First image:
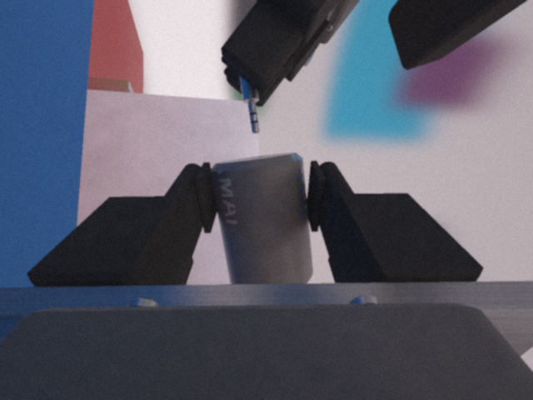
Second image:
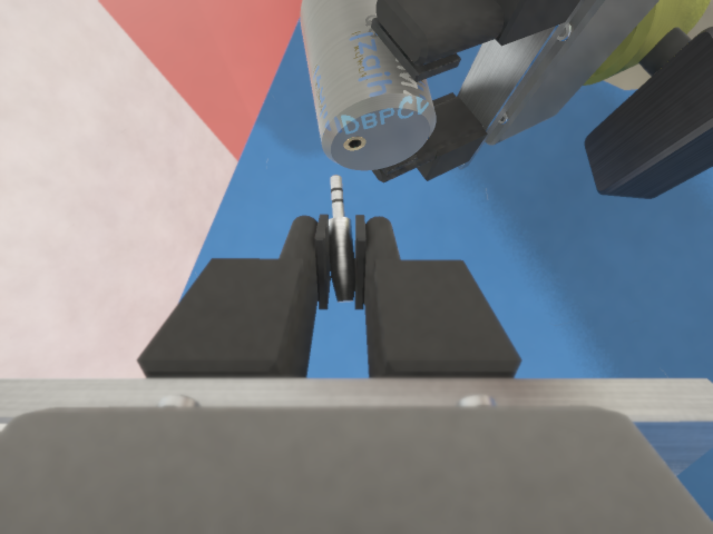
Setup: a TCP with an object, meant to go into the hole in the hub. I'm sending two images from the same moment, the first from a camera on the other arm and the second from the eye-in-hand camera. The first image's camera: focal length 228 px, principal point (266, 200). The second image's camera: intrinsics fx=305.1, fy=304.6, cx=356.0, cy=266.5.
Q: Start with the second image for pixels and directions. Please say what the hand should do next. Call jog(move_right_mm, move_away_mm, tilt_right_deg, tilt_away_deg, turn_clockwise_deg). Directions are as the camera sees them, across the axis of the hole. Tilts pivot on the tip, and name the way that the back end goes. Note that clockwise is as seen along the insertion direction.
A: jog(7.5, 1.0, 5, 0, 0)
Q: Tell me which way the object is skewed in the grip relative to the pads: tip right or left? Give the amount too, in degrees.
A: left, 5 deg
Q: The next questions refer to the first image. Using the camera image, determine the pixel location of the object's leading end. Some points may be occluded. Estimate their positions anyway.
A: (256, 133)
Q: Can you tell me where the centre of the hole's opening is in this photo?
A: (259, 156)
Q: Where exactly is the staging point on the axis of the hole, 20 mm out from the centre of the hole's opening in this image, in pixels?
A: (253, 106)
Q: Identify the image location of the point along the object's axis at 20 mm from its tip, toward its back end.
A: (248, 86)
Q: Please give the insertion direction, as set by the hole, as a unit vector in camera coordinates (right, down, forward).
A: [0.13, 0.97, 0.22]
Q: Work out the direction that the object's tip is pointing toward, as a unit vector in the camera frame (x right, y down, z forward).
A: [0.15, 0.98, 0.13]
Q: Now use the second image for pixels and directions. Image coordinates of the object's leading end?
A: (335, 176)
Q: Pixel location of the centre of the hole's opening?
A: (354, 143)
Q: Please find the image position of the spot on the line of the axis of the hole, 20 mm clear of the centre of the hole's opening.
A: (366, 203)
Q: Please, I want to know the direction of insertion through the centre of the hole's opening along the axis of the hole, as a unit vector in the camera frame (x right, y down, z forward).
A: [-0.18, -0.97, 0.19]
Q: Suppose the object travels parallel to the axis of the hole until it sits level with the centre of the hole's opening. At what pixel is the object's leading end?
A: (330, 146)
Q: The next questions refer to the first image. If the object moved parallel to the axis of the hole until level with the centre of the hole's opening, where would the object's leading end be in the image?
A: (259, 156)
